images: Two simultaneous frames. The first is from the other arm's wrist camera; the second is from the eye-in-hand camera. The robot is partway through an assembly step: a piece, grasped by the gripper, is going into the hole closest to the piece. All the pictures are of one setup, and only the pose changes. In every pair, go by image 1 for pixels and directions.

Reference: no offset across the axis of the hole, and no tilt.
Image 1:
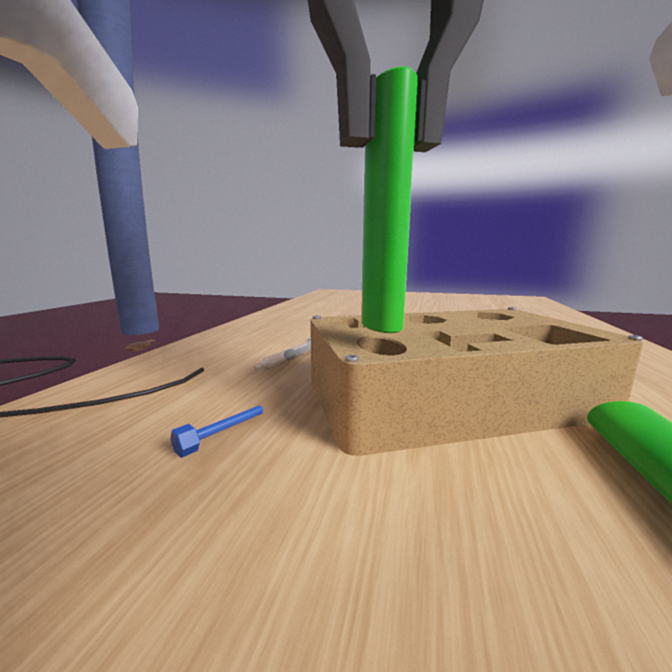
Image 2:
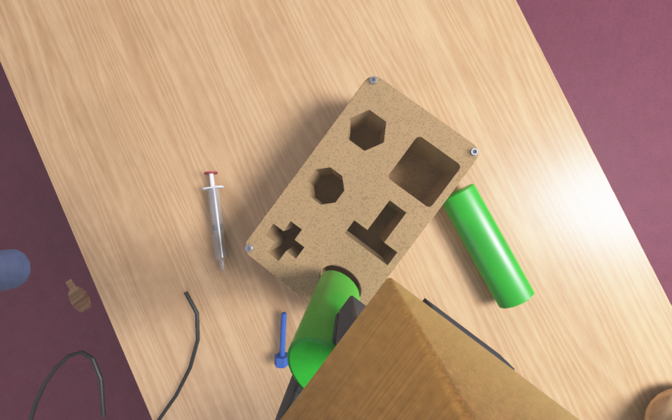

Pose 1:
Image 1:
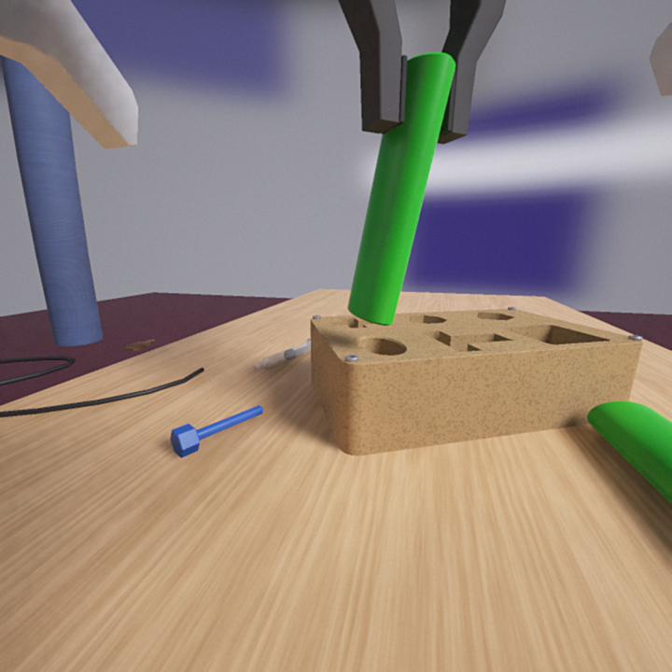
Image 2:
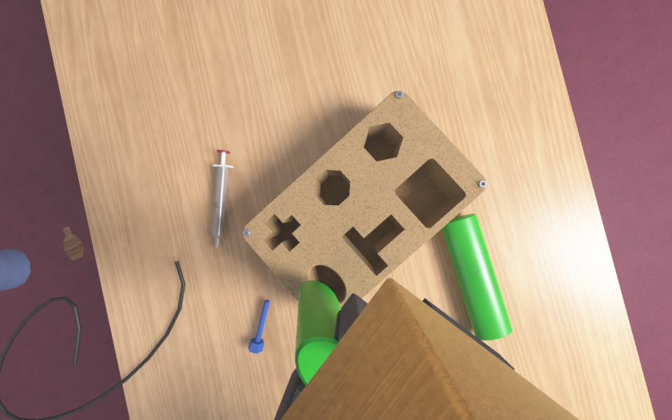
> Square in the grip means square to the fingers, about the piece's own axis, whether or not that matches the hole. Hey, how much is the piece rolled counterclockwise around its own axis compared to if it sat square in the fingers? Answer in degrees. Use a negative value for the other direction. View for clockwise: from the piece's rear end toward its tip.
0
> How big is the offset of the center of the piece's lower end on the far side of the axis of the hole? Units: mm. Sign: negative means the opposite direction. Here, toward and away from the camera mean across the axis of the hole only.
-3.1
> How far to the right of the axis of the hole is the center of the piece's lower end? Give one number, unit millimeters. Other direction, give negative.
-6.9
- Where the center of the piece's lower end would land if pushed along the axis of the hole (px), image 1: [368, 345]
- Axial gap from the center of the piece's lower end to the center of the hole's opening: 16.0 mm

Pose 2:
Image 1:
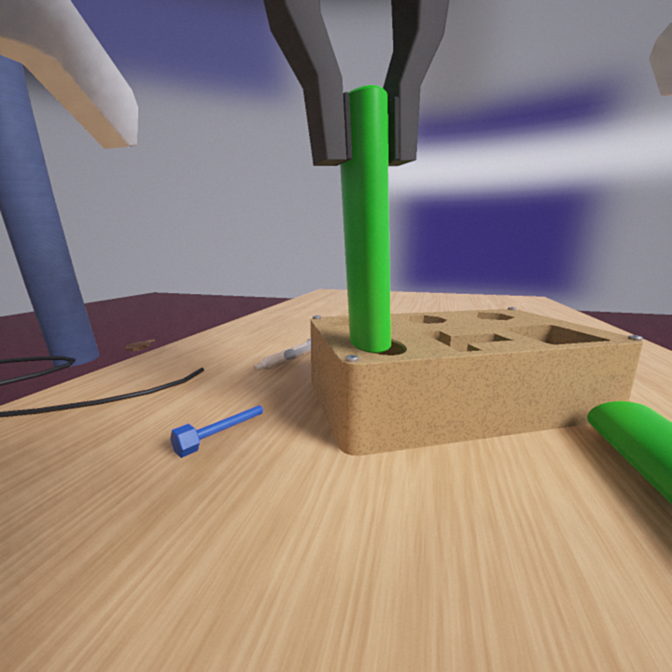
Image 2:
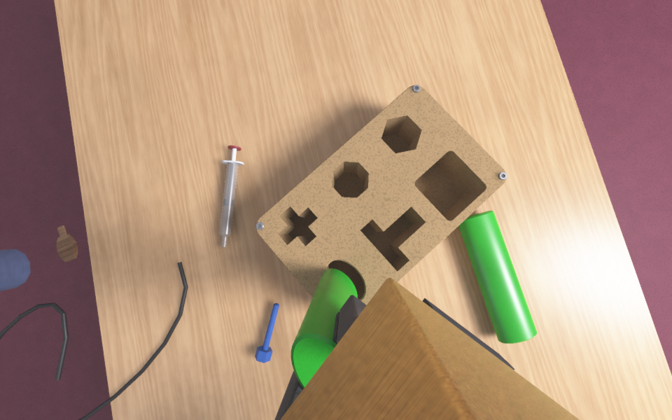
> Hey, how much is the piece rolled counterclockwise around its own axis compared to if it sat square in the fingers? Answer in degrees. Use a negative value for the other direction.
-13
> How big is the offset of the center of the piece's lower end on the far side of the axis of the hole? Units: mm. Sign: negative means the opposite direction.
-2.5
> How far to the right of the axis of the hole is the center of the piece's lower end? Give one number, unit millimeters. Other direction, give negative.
-5.9
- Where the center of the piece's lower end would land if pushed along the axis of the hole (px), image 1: [369, 345]
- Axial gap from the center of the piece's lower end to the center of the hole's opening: 1.5 mm

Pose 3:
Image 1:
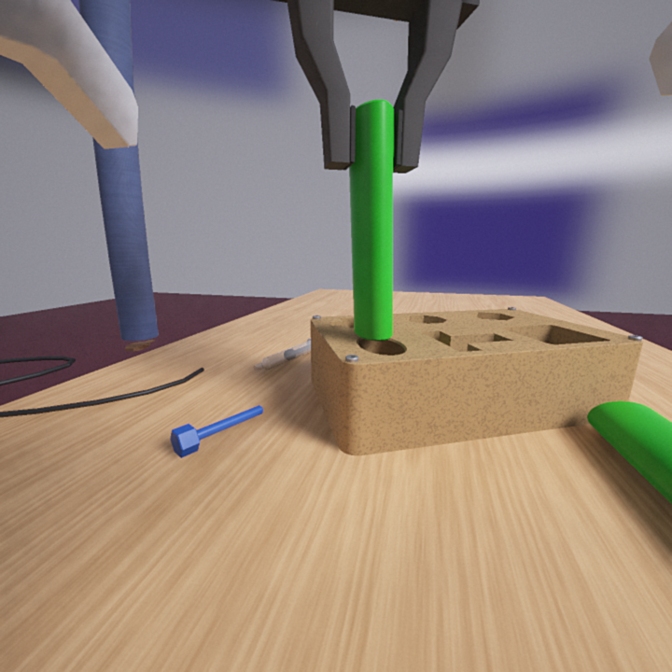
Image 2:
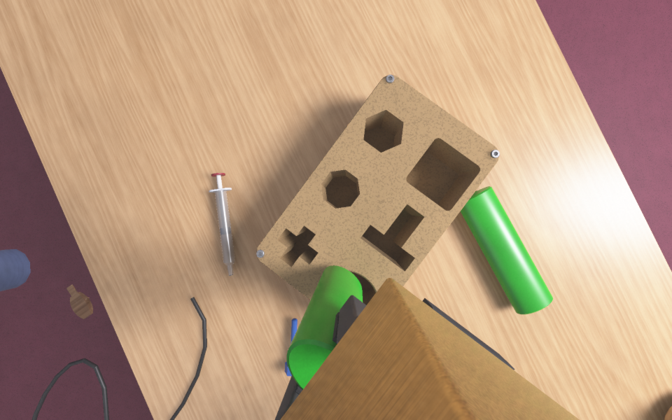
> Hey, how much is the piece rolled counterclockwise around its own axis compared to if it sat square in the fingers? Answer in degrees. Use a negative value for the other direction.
0
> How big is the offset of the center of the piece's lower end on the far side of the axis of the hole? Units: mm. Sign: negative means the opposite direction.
11.6
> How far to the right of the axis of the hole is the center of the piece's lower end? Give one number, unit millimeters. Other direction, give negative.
-4.6
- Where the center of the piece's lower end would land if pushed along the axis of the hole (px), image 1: [372, 338]
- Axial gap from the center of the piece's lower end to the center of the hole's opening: 3.0 mm

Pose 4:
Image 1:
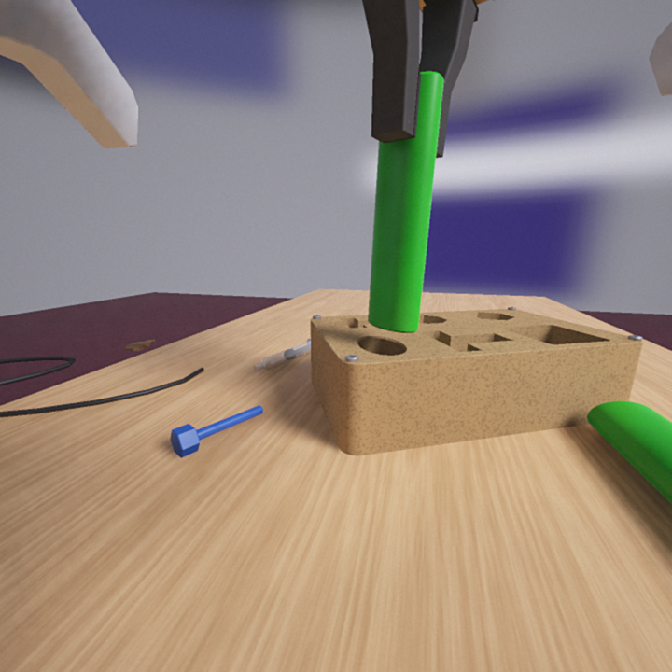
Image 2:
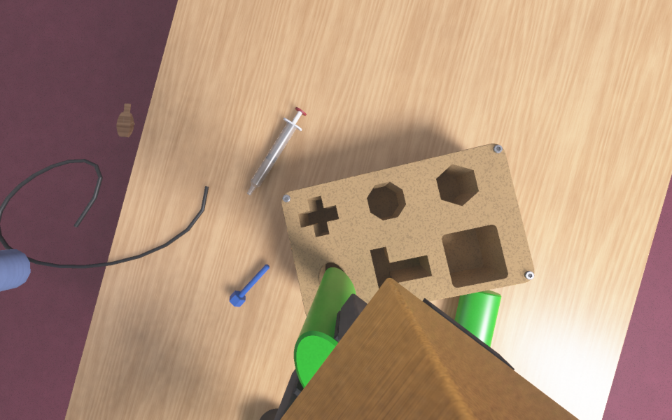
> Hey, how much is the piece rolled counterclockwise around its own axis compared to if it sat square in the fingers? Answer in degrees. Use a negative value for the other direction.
-22
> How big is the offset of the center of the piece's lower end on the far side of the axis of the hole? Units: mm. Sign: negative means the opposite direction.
2.1
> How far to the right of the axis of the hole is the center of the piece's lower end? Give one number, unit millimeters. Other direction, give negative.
5.4
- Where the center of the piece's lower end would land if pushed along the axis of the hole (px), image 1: [390, 344]
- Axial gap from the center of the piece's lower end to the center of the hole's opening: 9.9 mm

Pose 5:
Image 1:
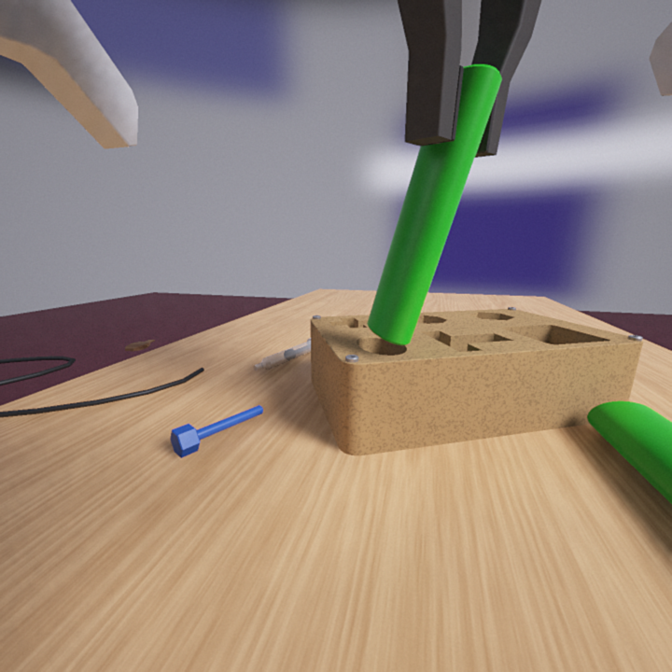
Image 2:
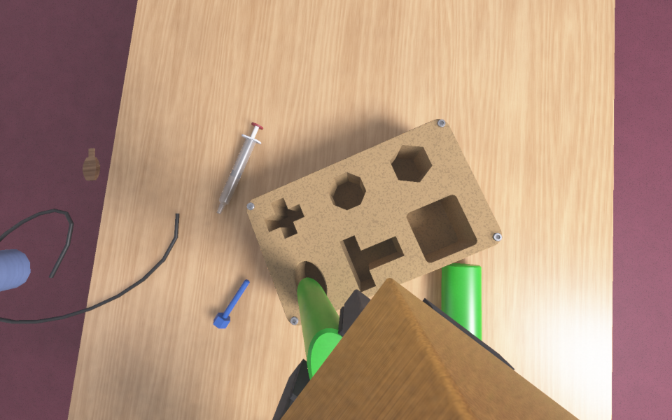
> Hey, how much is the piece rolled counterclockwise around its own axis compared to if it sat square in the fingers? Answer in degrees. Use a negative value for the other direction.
-31
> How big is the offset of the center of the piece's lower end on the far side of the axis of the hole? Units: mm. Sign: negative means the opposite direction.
-9.8
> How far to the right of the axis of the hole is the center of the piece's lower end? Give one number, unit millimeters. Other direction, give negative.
3.1
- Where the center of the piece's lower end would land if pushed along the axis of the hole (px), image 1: [386, 350]
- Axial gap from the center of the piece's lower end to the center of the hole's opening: 8.8 mm
